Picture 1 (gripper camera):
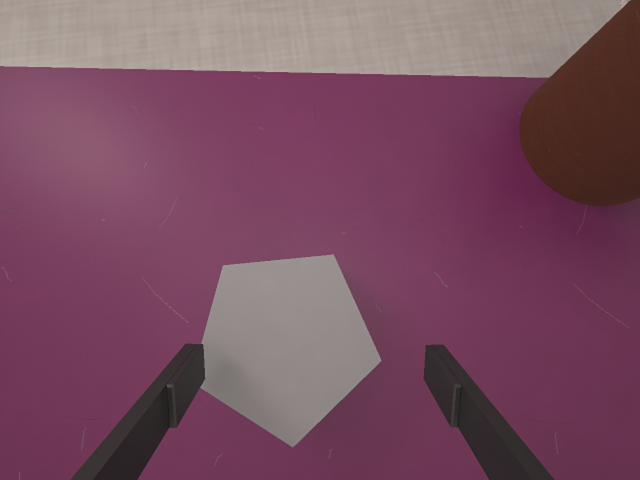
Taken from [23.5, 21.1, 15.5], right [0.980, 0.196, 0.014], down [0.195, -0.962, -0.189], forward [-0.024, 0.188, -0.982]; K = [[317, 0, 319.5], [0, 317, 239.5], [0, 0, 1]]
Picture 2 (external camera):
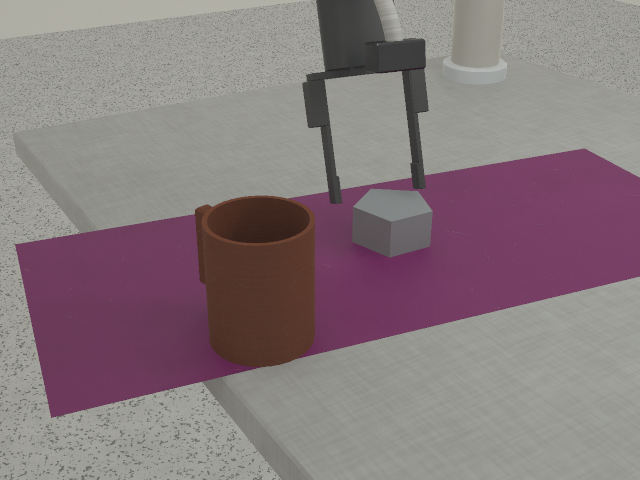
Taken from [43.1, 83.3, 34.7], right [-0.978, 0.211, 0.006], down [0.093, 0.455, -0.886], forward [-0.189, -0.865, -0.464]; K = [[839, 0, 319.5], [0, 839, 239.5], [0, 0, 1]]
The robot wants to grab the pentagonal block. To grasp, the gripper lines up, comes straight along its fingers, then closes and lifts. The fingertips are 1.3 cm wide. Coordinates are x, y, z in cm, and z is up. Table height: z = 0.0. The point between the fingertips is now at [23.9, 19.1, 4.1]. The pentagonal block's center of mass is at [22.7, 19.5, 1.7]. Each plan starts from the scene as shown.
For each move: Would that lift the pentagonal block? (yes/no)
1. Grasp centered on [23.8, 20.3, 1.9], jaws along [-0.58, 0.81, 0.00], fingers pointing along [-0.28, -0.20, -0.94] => yes
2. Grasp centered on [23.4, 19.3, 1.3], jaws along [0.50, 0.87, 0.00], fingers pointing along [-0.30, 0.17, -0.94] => yes
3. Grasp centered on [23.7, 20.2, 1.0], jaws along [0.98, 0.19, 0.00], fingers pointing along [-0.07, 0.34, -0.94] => no
